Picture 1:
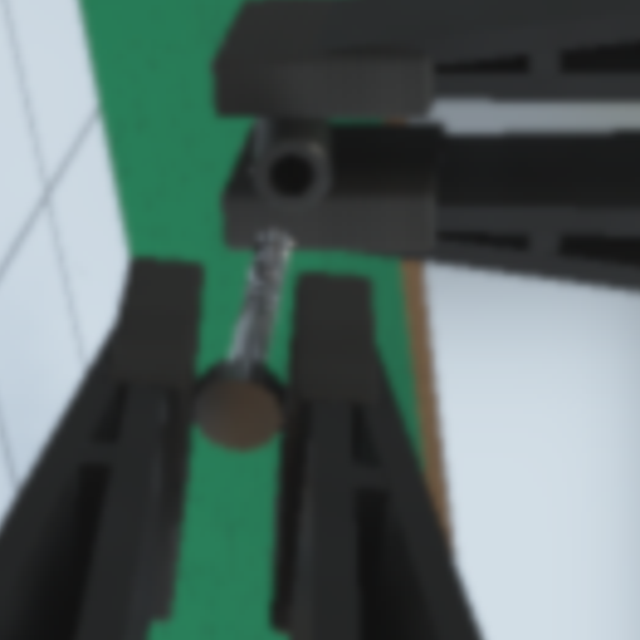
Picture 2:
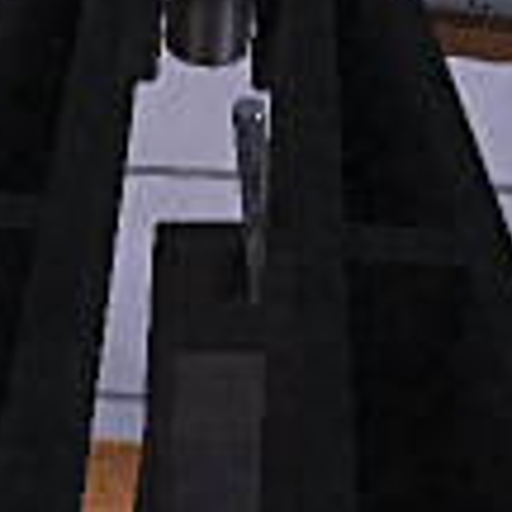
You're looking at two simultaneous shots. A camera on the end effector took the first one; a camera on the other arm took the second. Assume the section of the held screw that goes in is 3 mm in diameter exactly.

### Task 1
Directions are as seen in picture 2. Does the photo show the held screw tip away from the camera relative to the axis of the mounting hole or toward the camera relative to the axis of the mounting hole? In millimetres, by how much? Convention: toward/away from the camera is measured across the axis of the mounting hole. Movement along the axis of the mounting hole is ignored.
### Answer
away, 1.8 mm

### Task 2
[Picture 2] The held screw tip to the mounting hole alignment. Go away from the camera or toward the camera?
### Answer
toward

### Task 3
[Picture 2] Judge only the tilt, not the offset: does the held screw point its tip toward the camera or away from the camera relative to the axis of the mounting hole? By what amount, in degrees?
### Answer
toward, 5.8 degrees

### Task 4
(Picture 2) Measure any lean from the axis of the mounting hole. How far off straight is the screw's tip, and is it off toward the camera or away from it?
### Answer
5.8°, toward the camera

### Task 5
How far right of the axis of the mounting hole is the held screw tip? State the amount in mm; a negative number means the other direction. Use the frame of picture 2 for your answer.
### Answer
3.9

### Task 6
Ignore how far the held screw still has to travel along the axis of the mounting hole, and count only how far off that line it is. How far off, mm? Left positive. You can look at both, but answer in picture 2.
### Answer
-3.9 mm

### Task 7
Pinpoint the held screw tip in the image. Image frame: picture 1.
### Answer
x=273, y=242

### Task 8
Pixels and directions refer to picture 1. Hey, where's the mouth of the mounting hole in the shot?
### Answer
x=291, y=175

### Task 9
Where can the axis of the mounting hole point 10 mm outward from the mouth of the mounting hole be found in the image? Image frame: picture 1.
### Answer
x=289, y=218

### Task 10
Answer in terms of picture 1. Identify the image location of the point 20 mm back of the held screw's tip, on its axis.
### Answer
x=244, y=379

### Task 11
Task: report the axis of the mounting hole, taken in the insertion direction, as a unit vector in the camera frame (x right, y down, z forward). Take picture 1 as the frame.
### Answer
[0.08, -0.40, 0.91]

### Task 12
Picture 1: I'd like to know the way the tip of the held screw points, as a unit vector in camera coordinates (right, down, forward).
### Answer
[0.16, -0.54, 0.82]

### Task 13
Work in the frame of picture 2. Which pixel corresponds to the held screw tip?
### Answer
x=248, y=105

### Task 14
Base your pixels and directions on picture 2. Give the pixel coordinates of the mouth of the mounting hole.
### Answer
x=206, y=49

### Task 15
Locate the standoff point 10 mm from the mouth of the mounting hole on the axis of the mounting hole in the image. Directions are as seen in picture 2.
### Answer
x=198, y=155

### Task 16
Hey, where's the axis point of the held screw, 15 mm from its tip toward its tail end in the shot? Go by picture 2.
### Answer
x=262, y=248

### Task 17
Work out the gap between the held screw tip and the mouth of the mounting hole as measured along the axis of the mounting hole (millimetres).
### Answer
5.9 mm

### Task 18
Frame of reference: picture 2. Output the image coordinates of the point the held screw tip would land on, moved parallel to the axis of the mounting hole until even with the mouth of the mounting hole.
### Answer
x=254, y=43

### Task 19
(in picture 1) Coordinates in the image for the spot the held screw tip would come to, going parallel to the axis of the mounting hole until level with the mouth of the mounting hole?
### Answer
x=274, y=217
